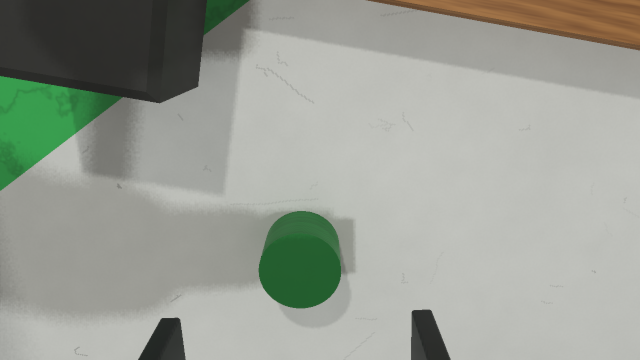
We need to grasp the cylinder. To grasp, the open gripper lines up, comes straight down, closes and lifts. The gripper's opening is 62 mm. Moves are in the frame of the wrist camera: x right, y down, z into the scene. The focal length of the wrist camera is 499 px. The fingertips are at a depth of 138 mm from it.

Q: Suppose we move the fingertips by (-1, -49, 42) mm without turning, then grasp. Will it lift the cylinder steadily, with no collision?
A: No

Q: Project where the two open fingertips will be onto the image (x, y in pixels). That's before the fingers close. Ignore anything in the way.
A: (213, 175) and (385, 168)
